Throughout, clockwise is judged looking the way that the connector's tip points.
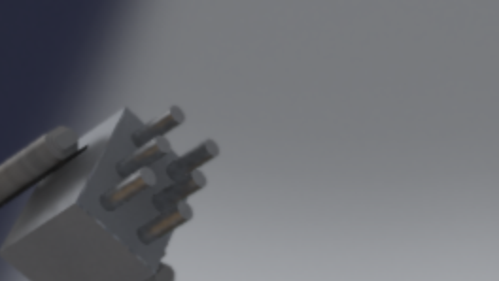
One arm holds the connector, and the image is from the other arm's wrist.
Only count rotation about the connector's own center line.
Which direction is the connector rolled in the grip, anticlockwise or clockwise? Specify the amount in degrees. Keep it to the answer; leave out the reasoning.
clockwise, 19 degrees
